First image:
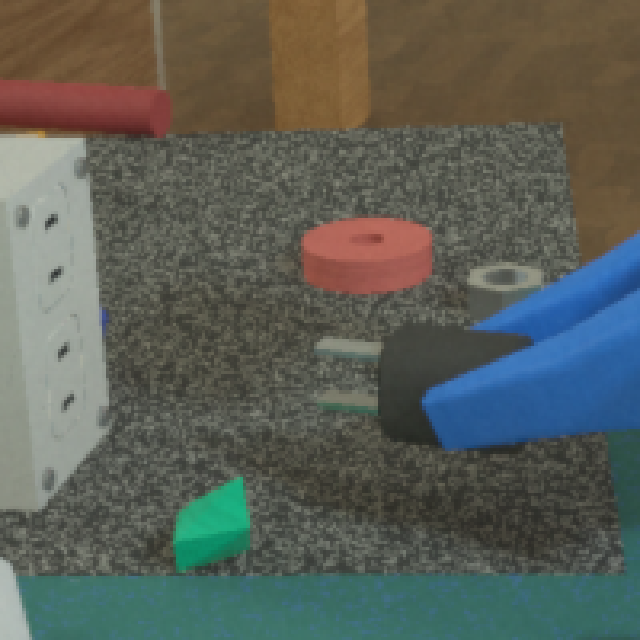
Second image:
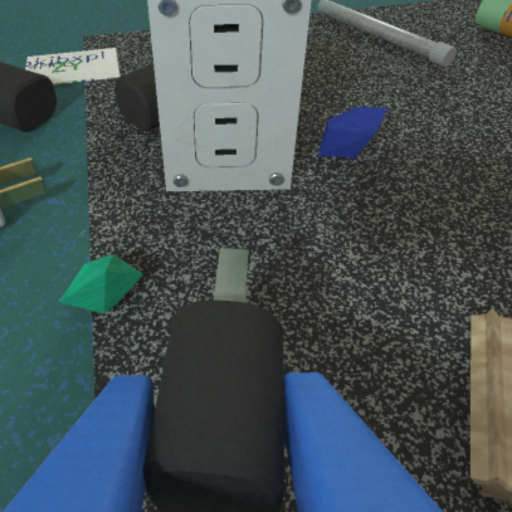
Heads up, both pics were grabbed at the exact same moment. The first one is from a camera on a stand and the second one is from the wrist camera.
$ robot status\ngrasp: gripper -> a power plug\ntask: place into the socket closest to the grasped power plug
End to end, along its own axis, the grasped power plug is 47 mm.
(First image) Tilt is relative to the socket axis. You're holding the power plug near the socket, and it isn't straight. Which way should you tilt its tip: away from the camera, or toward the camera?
toward

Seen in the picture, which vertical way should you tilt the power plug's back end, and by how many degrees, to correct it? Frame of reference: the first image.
Up, 3°

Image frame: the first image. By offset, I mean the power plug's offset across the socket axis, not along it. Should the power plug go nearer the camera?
No

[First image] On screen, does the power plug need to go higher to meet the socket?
No
